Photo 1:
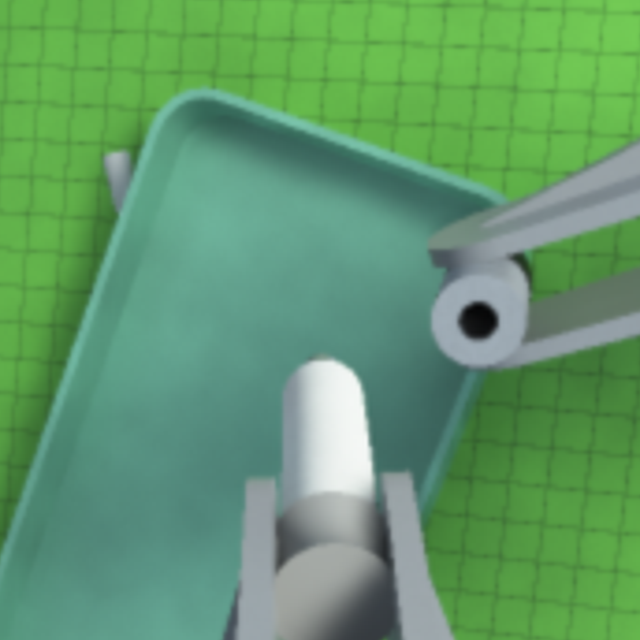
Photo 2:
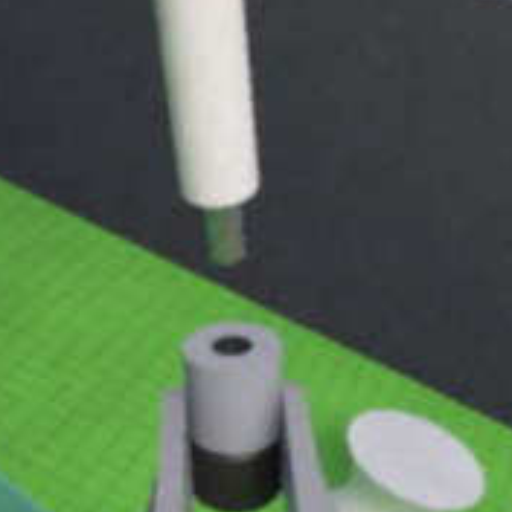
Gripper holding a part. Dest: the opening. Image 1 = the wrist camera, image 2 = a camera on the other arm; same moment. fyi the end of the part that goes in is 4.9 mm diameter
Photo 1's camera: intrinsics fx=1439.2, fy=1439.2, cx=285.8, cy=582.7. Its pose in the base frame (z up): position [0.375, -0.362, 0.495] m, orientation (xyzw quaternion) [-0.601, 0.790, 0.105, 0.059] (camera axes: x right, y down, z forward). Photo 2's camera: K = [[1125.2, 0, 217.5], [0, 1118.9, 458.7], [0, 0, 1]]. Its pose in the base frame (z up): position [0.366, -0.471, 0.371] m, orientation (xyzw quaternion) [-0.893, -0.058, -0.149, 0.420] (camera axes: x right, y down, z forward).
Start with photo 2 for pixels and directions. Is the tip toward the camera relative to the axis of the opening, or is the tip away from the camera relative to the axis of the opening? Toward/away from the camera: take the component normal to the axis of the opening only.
away

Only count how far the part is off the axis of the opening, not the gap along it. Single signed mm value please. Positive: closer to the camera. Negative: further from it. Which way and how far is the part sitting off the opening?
-22.7

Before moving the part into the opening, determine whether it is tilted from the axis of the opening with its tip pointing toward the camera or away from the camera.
away

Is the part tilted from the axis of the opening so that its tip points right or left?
right

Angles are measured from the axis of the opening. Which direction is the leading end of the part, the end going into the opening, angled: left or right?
right
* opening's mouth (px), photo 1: [478, 321]
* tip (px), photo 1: [320, 370]
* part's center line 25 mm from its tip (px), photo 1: [324, 434]
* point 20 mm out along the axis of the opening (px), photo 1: [468, 366]
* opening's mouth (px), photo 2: [231, 345]
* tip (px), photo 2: [227, 255]
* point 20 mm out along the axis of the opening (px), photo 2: [226, 200]
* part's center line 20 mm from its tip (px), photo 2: [213, 131]
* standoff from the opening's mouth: 2.2 mm
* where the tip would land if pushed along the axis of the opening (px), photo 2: [227, 269]
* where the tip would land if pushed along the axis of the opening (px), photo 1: [323, 365]
